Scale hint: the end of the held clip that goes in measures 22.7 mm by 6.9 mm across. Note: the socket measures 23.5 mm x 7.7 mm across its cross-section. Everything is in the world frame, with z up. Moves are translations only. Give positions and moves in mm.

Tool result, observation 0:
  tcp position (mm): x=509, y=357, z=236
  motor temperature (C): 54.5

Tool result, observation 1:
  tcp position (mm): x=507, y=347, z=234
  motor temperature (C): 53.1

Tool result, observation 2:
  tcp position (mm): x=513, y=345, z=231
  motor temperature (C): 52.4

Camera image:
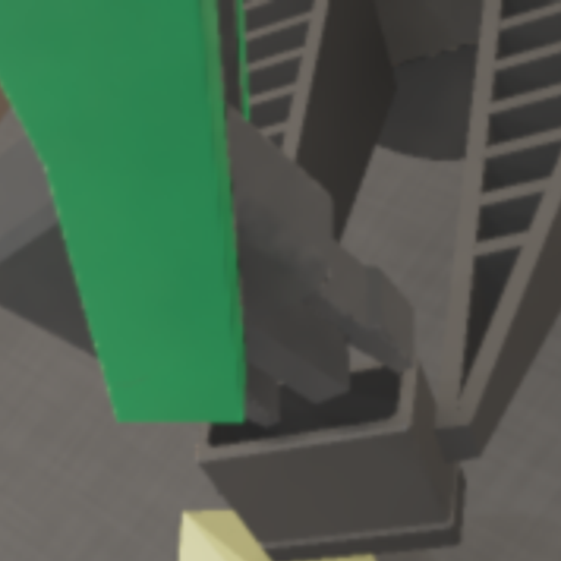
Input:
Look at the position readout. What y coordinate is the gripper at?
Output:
345 mm
